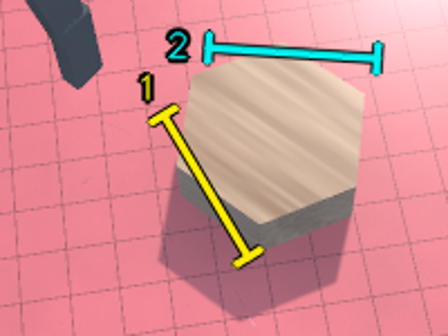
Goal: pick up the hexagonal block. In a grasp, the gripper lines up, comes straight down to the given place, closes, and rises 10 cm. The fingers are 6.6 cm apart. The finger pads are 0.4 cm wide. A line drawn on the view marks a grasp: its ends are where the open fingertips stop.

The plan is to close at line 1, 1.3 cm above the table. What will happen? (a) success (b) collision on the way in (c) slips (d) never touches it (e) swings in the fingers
c
